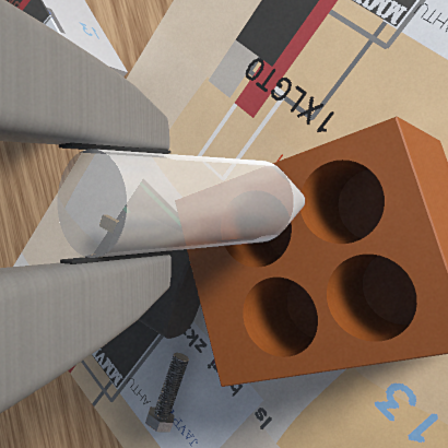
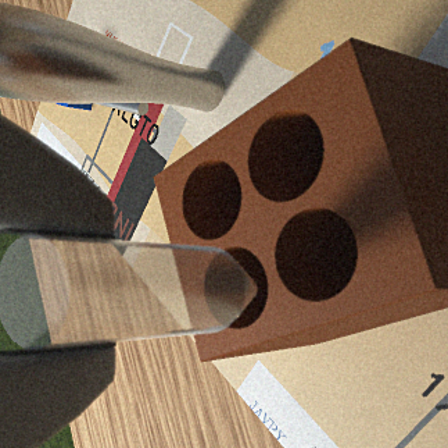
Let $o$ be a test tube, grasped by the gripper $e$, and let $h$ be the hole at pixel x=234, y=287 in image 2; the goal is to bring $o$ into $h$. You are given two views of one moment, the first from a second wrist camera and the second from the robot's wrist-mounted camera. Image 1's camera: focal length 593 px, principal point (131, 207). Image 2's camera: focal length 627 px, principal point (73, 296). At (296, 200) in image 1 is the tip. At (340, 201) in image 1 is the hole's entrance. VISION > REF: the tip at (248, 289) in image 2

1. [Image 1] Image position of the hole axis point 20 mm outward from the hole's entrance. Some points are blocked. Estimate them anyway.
(316, 199)
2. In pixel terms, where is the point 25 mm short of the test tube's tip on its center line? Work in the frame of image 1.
(247, 201)
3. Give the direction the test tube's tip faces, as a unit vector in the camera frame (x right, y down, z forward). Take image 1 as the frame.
[0.73, -0.01, 0.69]
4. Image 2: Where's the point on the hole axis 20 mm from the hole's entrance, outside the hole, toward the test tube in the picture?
(187, 290)
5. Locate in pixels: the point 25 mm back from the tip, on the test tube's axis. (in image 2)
(197, 289)
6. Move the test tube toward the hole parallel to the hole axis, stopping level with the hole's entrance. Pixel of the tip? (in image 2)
(263, 288)
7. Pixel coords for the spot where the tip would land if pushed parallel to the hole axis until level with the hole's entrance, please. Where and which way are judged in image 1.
(304, 201)
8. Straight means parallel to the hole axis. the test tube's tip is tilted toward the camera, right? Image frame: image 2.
no
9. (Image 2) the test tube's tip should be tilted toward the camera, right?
yes
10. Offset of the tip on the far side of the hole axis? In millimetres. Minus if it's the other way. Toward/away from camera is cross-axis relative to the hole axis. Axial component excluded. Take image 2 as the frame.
-11.0
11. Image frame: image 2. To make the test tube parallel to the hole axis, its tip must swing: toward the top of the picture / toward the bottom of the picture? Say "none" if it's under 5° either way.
none
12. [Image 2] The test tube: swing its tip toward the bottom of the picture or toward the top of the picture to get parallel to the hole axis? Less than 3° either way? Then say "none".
none
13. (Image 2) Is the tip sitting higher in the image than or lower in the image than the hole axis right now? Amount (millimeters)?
0.7 mm lower
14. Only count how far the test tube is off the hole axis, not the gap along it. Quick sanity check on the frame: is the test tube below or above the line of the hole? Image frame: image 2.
Below
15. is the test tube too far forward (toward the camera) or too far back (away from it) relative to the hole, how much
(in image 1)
too far back, 11.0 mm
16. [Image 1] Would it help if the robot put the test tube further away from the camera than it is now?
No
